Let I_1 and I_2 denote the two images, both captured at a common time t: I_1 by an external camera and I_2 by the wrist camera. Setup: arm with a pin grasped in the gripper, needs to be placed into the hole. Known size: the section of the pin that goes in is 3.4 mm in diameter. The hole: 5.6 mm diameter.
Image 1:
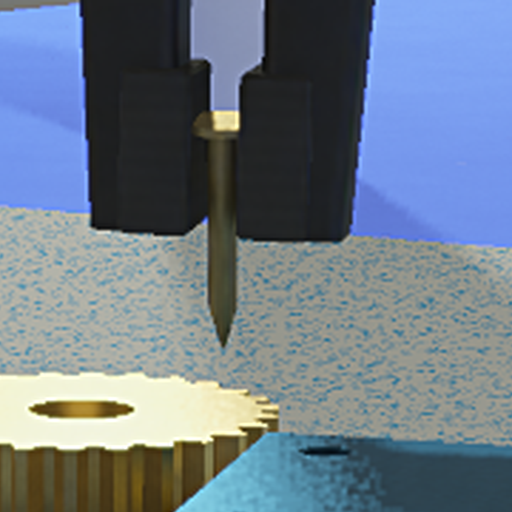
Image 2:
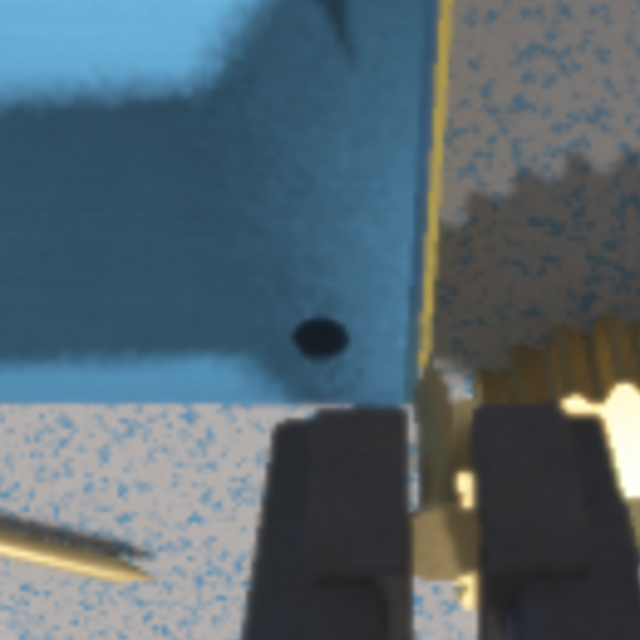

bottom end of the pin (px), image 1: [223, 347]
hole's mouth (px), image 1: [325, 451]
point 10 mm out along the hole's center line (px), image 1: [326, 366]
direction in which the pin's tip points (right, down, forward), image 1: [0.00, 0.93, 0.37]
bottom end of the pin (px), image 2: [429, 363]
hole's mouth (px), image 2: [320, 339]
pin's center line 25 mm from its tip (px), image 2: [441, 532]
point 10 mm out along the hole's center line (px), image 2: [320, 406]
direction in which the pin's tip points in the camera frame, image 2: [0.01, -0.51, 0.86]
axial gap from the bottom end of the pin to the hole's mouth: 13 mm
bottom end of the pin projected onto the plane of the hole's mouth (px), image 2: [422, 273]
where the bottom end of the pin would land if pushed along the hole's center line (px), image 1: [222, 461]

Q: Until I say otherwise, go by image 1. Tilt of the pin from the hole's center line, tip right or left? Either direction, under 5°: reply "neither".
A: neither

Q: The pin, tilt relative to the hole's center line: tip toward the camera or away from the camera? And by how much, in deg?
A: away, 9°

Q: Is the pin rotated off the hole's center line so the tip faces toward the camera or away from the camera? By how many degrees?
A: away, 9°

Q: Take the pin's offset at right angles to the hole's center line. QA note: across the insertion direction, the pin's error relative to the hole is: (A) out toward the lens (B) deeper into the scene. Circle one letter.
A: A

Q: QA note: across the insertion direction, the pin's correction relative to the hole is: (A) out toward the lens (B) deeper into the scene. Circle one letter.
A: B

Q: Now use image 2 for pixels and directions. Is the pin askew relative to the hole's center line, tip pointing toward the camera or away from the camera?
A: away
